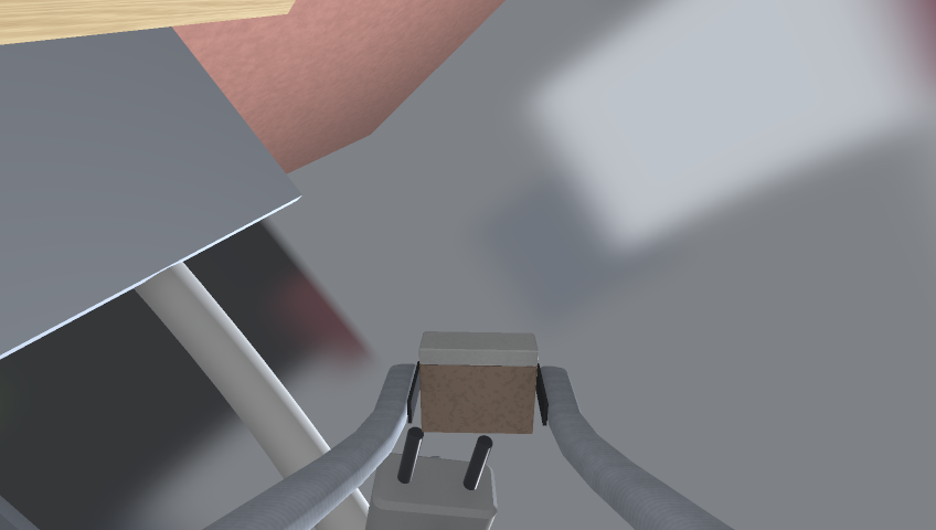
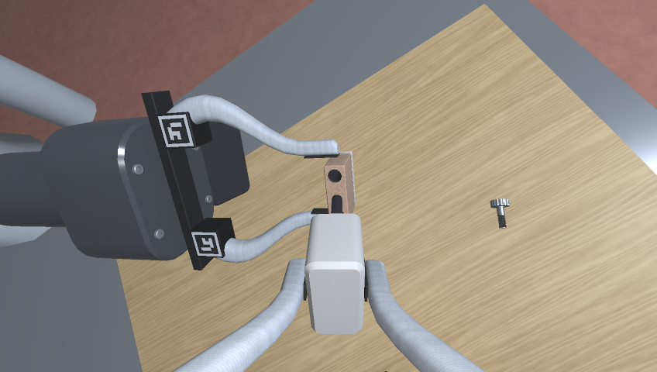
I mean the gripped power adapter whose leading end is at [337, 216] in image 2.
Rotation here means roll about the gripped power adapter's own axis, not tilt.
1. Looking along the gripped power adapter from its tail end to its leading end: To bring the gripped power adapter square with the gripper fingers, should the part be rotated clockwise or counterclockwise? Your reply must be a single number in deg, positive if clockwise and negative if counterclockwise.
2

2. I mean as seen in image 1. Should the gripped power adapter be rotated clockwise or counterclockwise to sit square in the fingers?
Counterclockwise

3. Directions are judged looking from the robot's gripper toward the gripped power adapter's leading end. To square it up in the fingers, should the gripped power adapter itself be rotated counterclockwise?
No

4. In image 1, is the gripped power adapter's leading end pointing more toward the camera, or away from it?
Toward
